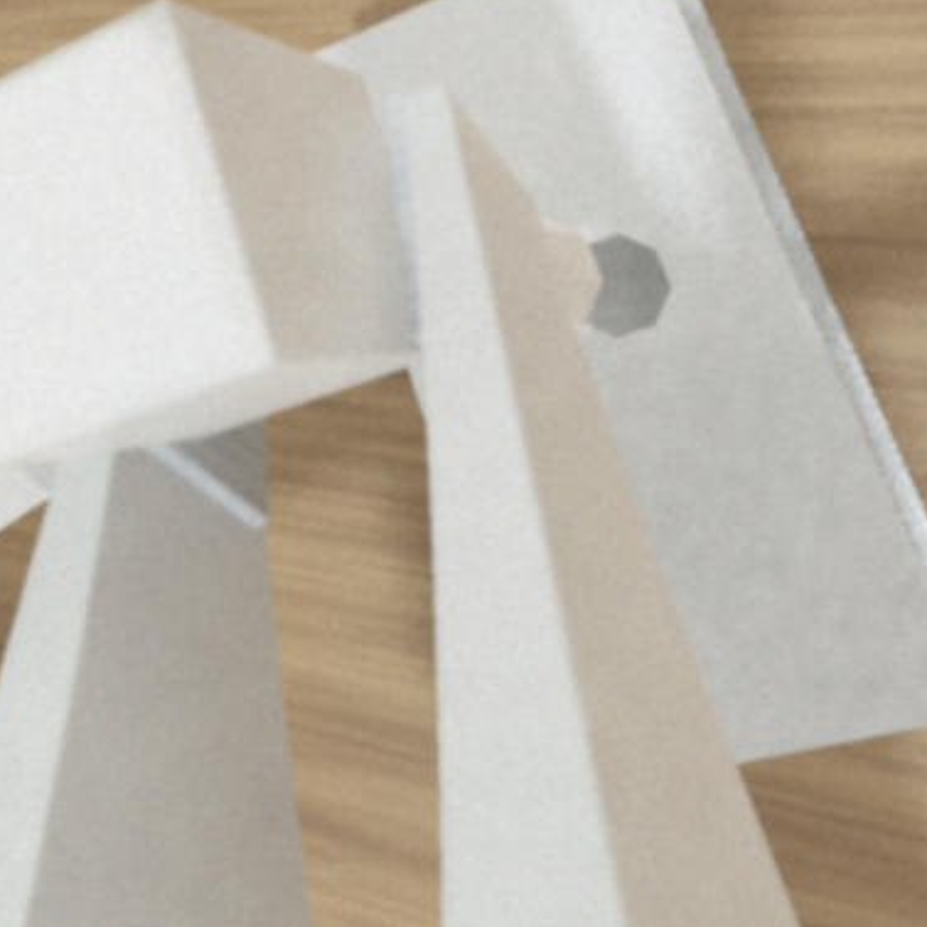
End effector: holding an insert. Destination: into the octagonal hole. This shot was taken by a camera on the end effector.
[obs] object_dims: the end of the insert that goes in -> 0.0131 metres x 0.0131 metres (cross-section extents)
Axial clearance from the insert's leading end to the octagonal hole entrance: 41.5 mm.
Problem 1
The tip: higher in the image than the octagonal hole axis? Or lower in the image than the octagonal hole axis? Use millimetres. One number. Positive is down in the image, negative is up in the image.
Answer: 0
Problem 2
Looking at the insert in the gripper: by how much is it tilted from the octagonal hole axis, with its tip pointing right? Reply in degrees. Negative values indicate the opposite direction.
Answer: 0.4
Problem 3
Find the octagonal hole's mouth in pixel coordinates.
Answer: [617, 285]
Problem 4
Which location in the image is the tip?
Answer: [539, 278]
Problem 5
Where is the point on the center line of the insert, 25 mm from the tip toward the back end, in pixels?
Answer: [471, 272]
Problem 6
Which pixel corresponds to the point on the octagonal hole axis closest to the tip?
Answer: [539, 278]
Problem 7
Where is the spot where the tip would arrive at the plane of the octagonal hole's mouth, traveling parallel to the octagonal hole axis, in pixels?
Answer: [616, 284]
